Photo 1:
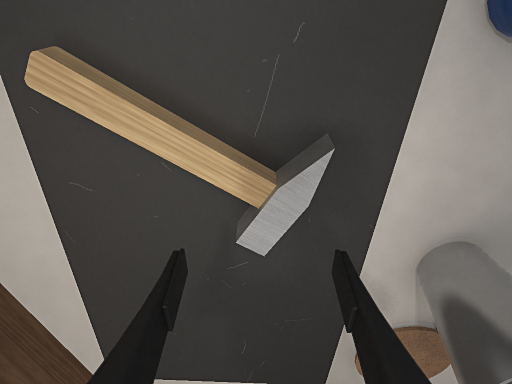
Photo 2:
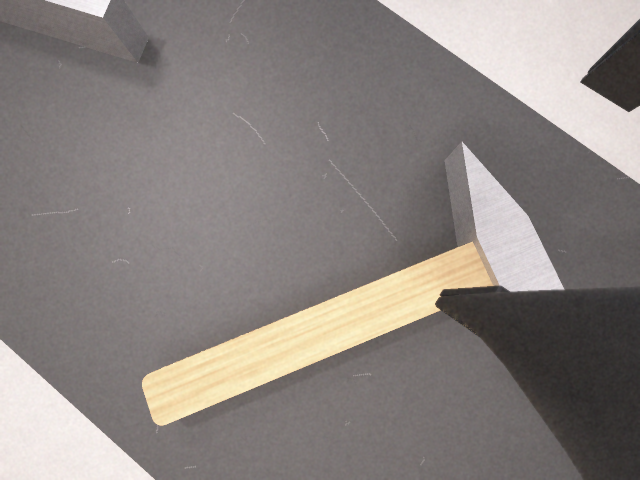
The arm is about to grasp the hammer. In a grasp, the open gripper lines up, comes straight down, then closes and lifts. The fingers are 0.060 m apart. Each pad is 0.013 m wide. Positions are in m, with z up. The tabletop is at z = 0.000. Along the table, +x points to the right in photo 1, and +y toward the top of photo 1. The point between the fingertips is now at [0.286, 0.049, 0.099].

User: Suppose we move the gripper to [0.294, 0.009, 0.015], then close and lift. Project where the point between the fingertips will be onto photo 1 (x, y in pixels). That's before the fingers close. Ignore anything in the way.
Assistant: [271, 216]

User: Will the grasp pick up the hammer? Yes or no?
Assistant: Yes
